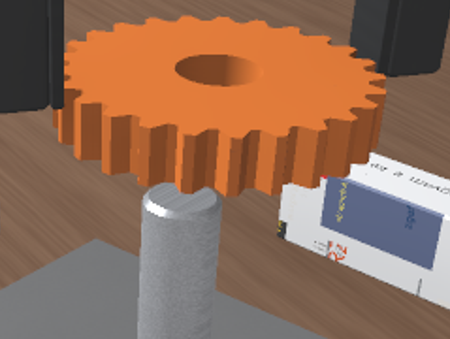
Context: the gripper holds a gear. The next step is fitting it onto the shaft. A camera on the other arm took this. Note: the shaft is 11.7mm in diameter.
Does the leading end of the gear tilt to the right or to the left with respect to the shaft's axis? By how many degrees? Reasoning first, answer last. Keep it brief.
Leading end at [214, 123]
10 mm back along its center line: [220, 53]
If it were straight, that would be at [220, 53]
The difference has a component of 0.0 px to the left
At about 7.45 px/mm, that's 0.0 / 7.45 = 0.0 mm
Its rear end leans asin(0.0 / 10) = 0° that way
So: 0°
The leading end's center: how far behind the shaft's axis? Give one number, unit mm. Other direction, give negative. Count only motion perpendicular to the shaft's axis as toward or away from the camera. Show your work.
Leading end at [214, 123], shaft at [182, 196]
Gap along the axis ≈ 11.6 mm
Pushed straight on, it lands at [209, 199]
Its miss has a component of 1.3 px toward the viewer
Scale that way ≈ 3.09 px/mm
Offset = 1.3 / 3.09 = 0.4 mm
So: -0.4
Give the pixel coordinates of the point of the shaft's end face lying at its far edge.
[184, 181]
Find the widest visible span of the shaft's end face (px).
69
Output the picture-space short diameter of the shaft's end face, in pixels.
31
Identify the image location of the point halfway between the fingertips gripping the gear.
[214, 82]
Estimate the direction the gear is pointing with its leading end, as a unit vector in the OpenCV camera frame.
[-0.04, 0.81, 0.58]
